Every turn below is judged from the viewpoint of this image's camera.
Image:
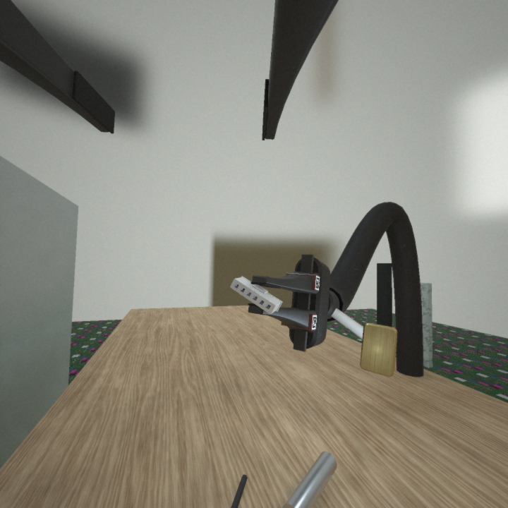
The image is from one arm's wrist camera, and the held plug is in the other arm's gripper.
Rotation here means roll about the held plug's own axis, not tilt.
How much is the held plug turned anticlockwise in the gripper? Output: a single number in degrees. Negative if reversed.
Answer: -26

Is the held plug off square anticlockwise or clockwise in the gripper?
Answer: Clockwise
